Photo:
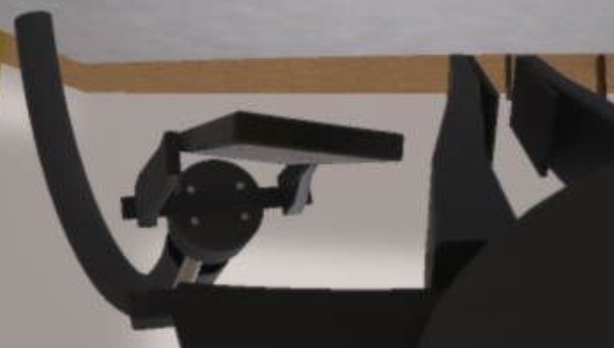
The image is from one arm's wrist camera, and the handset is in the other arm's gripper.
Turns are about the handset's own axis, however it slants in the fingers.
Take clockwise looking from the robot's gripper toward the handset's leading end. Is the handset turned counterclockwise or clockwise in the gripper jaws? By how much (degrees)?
Counterclockwise, 10°
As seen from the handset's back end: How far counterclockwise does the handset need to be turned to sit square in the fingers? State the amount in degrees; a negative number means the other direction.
-10
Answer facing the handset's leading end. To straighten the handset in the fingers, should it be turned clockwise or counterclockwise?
Counterclockwise
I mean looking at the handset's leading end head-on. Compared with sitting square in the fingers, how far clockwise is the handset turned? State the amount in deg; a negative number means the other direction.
+10
